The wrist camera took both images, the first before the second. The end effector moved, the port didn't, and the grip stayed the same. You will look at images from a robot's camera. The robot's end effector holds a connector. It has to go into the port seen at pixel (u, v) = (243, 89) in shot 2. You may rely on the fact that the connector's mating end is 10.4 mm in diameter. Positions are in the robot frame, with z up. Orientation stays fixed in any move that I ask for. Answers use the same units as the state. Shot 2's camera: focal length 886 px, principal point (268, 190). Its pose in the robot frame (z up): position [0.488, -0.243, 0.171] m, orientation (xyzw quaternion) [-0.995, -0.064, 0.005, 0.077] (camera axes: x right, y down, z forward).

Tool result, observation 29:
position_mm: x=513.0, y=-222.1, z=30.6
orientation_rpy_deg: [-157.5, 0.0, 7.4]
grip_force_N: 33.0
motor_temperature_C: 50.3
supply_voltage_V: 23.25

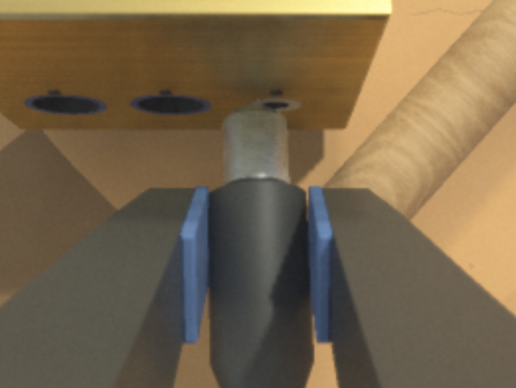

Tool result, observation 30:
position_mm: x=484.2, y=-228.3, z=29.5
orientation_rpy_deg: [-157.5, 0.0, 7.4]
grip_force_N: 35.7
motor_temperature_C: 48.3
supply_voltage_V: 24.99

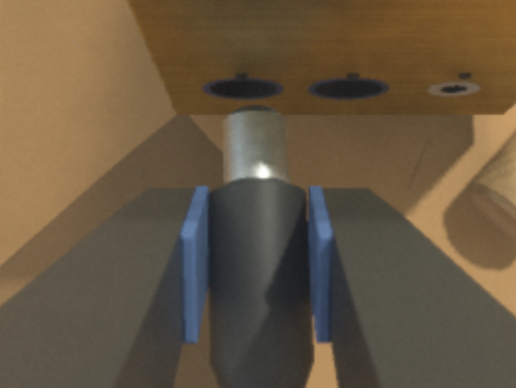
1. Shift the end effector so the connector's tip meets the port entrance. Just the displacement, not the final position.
x=-2.4, y=4.2, z=-1.3
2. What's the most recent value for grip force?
35.7 N
